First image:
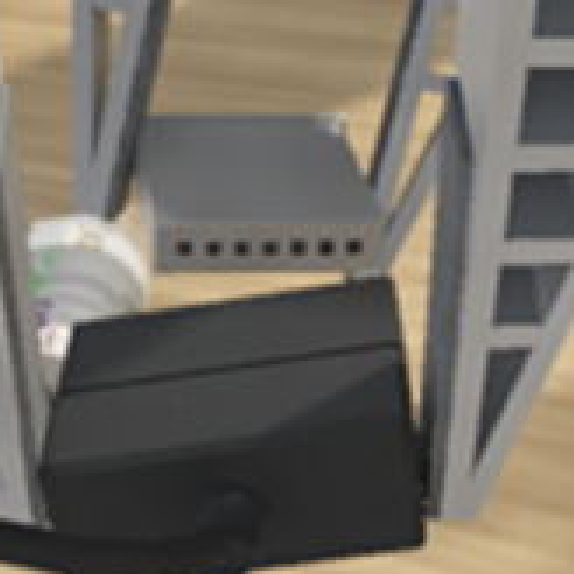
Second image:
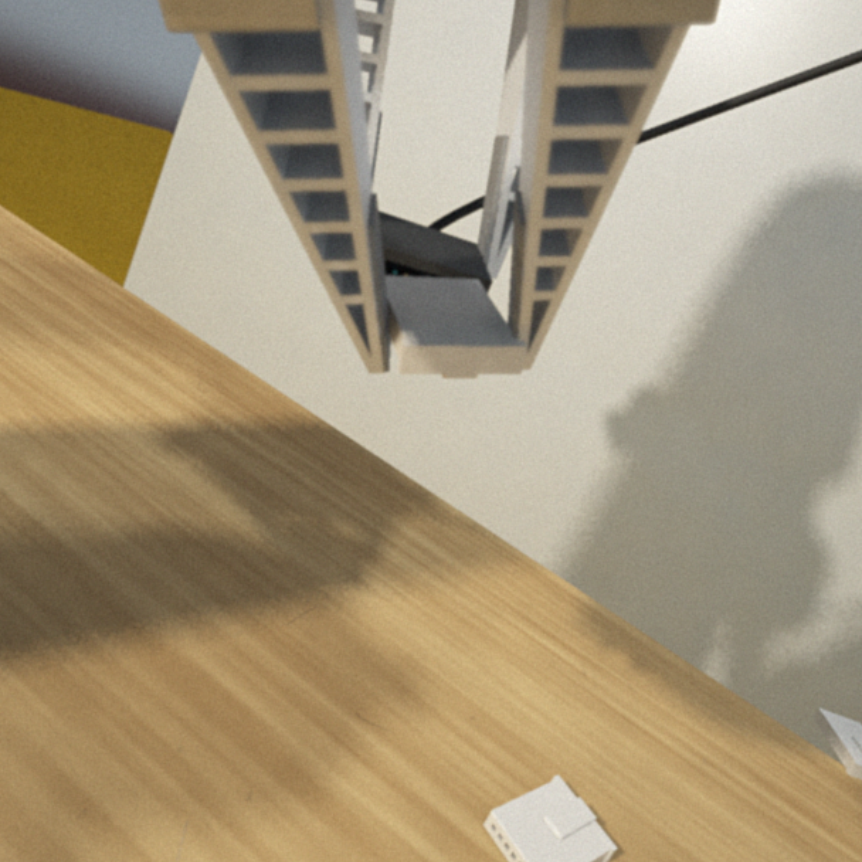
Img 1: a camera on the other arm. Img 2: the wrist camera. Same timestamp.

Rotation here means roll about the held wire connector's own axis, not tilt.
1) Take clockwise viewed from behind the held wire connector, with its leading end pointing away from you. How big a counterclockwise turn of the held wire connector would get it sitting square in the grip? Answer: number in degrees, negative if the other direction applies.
10.3
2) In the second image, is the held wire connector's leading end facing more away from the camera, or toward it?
Away
